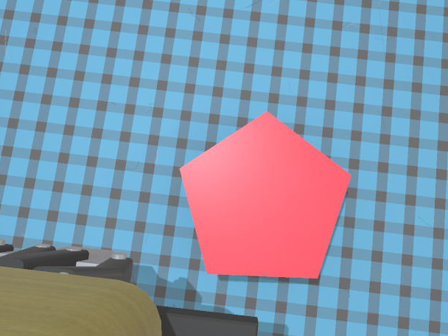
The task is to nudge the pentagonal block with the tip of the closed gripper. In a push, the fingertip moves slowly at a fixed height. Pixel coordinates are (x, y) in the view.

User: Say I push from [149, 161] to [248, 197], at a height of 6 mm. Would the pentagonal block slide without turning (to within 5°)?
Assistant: Yes.
